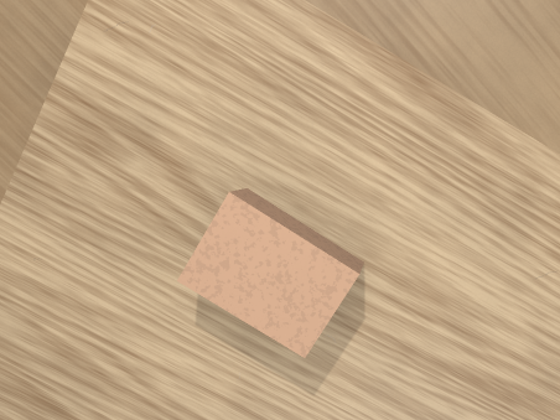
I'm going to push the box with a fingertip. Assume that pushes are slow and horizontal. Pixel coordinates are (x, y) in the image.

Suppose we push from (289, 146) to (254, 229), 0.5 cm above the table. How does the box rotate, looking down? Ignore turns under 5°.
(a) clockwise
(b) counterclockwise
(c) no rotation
b
